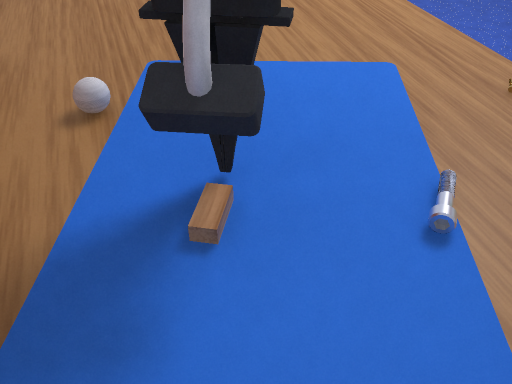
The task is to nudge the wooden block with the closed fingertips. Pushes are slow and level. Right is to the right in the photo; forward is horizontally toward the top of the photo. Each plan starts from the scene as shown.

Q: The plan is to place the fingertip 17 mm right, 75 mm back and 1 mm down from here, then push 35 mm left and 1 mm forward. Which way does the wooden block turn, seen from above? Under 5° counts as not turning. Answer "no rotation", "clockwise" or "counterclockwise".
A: clockwise

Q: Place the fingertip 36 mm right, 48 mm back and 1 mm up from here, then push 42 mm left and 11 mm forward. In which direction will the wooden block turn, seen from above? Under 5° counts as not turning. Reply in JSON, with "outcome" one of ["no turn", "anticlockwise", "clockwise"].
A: {"outcome": "anticlockwise"}

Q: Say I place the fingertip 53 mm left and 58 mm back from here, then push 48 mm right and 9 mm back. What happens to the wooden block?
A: It slides, and turns counterclockwise by about 40° (seen from above).

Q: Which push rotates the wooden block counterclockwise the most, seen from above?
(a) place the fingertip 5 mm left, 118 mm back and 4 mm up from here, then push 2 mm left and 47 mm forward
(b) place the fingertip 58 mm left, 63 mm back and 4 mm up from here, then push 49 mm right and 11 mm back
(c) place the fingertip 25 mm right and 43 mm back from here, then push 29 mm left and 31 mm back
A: (b)

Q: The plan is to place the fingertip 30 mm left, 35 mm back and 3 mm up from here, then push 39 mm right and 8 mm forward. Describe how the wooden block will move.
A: It slides, and turns clockwise by about 40° (seen from above).

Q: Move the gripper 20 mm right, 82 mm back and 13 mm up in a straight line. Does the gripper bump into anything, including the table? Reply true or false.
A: true

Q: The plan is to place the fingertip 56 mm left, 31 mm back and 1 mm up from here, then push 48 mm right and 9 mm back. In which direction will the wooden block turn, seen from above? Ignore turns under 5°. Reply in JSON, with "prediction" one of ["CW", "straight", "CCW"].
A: {"prediction": "CW"}

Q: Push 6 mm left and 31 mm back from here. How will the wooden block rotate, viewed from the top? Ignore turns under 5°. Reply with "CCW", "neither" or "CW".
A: neither

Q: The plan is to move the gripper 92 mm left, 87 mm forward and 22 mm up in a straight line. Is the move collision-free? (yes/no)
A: yes

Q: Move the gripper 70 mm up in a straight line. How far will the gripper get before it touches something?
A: All the way
